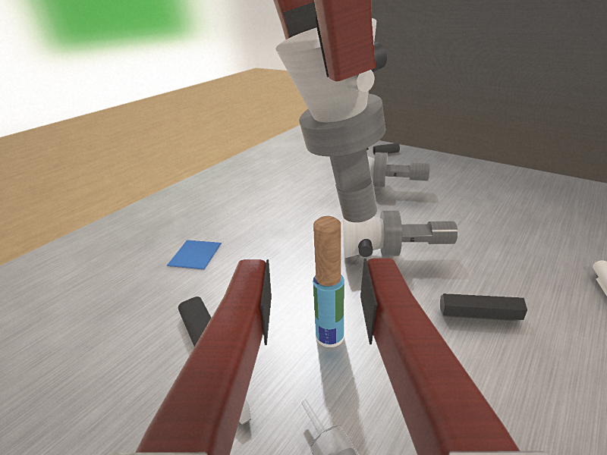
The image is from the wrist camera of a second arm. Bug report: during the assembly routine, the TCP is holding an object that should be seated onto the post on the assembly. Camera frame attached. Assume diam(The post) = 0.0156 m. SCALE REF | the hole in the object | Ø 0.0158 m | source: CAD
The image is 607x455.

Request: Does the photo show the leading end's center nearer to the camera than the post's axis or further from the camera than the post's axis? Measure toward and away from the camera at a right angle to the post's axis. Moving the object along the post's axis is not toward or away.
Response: Further

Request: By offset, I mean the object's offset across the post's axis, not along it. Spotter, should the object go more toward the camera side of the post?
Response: Yes

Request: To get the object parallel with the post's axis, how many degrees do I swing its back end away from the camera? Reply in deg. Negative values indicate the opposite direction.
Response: 4.9

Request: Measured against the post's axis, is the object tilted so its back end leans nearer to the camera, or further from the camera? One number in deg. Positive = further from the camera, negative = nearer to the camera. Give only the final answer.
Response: -4.9

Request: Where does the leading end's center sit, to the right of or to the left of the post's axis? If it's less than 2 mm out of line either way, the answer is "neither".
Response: Right

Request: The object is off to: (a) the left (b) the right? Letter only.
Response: b

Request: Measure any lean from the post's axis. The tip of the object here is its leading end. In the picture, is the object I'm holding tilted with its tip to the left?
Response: No

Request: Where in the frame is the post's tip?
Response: x=327, y=221

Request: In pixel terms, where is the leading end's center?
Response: x=359, y=212

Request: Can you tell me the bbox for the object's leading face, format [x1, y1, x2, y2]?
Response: [342, 201, 377, 222]

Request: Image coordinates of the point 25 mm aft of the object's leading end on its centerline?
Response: x=352, y=173

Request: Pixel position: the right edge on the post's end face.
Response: x=337, y=221

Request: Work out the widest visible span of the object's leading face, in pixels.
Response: 35

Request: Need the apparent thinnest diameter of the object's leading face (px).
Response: 20

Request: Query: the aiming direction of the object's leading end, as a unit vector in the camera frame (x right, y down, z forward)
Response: [0.25, 0.77, 0.59]

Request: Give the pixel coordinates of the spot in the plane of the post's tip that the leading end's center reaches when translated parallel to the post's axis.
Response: x=359, y=215

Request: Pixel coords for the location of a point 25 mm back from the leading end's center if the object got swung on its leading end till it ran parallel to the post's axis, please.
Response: x=361, y=171

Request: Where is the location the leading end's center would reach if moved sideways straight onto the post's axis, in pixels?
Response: x=327, y=218
